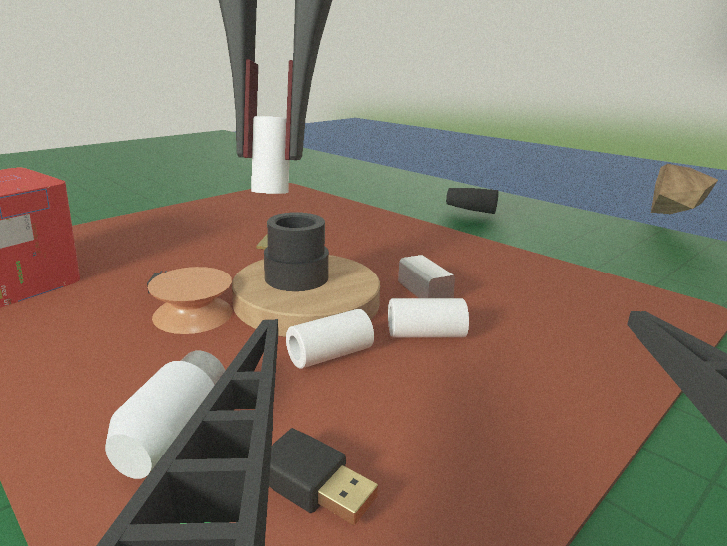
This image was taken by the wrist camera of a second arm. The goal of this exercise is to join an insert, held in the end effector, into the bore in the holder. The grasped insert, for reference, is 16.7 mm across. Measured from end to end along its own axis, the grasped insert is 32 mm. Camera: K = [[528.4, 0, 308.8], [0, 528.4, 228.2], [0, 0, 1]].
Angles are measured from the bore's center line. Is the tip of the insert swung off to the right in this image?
No.
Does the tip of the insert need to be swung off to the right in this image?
Yes.
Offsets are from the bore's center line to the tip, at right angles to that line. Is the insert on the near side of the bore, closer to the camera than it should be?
Yes
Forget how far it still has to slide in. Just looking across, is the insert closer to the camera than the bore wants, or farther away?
closer
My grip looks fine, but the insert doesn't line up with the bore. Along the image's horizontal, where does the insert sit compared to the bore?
To the left of it.
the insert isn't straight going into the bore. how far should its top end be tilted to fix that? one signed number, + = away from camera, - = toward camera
-10°
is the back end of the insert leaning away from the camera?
yes
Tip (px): [269, 191]
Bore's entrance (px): [295, 220]
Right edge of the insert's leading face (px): [288, 192]
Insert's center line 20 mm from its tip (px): [271, 145]
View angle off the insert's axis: 85°
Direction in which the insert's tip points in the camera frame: [-0.05, 0.99, 0.15]
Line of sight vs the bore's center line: 72°
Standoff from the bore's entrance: 18 mm
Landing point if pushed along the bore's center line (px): [270, 231]
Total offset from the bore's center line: 19 mm
